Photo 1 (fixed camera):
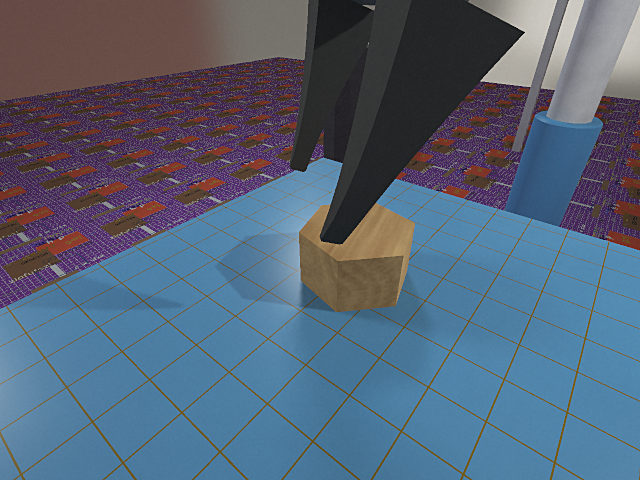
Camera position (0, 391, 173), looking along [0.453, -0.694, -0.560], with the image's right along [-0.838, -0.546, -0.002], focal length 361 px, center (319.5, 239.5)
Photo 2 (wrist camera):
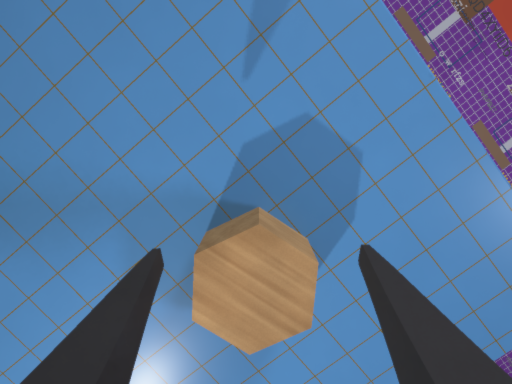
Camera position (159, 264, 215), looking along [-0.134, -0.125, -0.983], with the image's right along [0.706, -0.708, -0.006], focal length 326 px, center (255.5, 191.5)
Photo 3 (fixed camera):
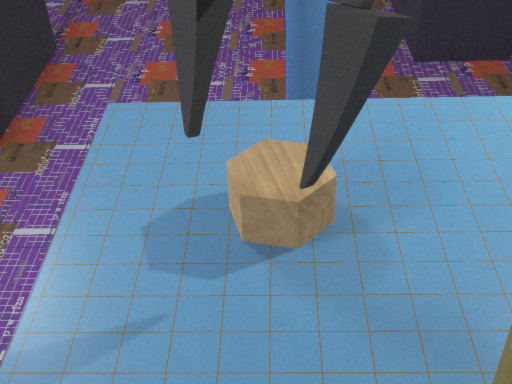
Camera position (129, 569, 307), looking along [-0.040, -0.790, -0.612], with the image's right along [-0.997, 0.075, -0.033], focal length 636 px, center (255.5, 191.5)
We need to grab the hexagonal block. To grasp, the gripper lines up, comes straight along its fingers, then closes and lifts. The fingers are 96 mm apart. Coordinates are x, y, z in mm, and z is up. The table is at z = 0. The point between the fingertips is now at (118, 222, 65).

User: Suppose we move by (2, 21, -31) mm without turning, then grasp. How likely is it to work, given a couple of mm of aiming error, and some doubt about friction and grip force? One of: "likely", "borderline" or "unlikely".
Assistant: unlikely

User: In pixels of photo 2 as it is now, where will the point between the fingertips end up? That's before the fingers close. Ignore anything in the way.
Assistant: (236, 207)

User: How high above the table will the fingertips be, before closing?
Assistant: 35 mm

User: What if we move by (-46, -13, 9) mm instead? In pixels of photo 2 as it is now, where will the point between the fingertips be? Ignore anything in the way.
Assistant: (212, 343)

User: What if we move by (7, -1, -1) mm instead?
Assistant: (272, 246)

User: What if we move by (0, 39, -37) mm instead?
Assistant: (213, 186)

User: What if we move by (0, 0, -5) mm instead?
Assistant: (260, 250)
